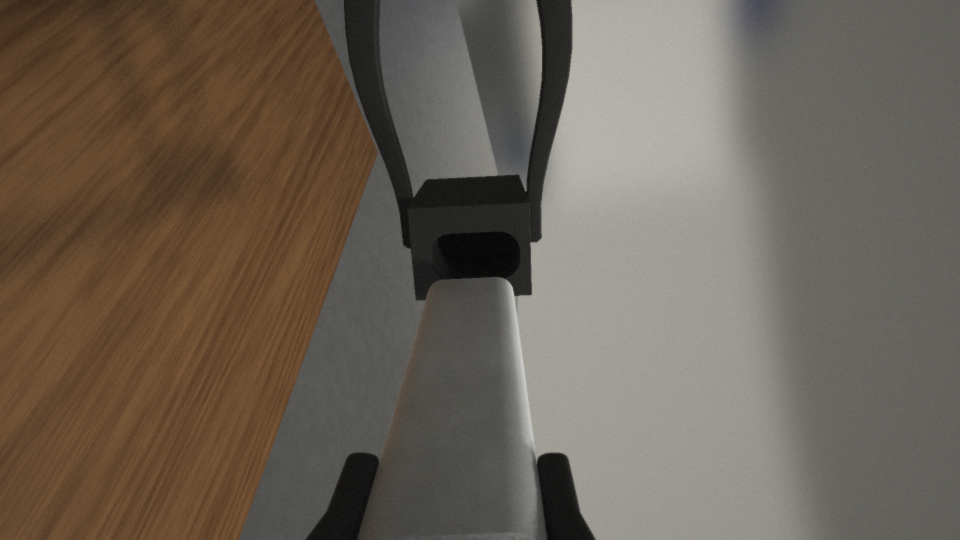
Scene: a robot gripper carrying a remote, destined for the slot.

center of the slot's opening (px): (475, 256)

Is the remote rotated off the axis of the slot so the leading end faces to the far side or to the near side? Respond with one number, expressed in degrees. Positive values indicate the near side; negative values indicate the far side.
0
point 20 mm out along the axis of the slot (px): (474, 270)
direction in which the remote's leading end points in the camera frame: [0.00, -0.32, 0.95]
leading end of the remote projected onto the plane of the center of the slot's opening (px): (472, 278)

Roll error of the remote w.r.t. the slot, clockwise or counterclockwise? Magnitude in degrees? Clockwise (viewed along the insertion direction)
0°
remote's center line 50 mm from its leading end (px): (466, 352)
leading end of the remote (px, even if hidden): (470, 297)
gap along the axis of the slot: 2.4 cm

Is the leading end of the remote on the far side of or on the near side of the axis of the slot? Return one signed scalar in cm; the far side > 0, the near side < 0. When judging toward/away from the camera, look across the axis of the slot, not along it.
1.0

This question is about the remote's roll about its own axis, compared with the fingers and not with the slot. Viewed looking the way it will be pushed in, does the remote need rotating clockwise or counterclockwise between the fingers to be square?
clockwise
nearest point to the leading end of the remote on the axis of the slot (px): (474, 274)
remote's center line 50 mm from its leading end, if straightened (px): (466, 352)
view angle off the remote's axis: 21°
